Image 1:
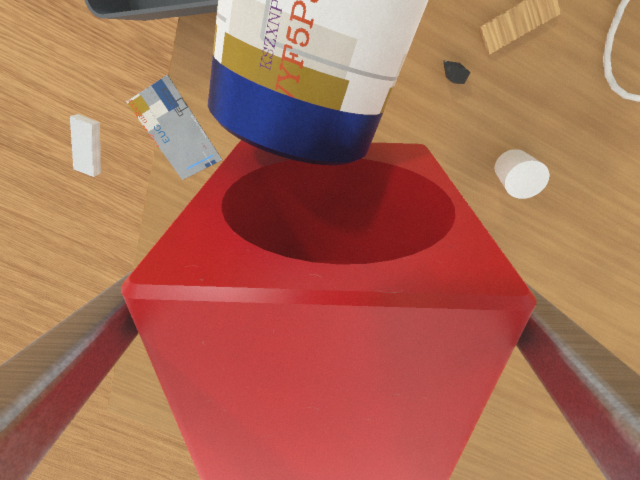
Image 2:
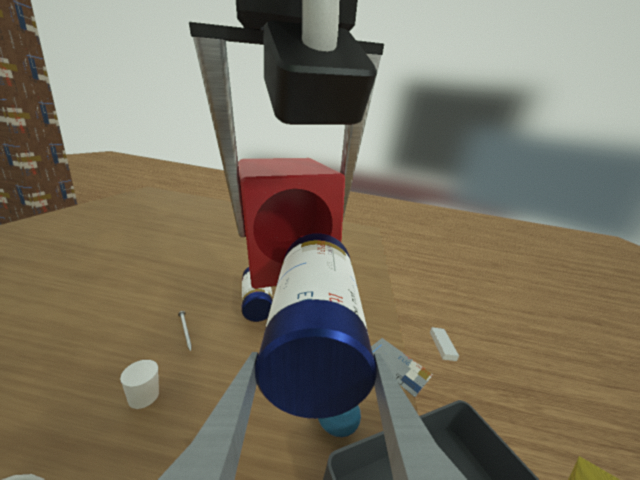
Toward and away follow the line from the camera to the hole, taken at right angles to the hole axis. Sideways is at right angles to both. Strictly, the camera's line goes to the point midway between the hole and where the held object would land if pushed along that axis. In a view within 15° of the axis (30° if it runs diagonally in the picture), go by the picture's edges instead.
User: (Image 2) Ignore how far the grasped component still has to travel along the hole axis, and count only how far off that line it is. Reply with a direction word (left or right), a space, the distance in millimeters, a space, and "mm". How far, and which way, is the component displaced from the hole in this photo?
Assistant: right 2.0 mm
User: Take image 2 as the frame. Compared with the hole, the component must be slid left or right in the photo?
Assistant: Left
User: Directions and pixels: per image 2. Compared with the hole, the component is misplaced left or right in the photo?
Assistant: Right
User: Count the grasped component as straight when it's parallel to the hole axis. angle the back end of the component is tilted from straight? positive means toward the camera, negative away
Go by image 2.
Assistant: +9°
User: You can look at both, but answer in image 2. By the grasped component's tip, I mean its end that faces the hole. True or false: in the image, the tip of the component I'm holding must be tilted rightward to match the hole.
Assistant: False
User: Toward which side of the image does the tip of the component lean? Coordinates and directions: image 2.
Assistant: Right
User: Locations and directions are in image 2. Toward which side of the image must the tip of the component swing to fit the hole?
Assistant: Left
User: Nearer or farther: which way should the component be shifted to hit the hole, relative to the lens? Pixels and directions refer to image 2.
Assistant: Nearer
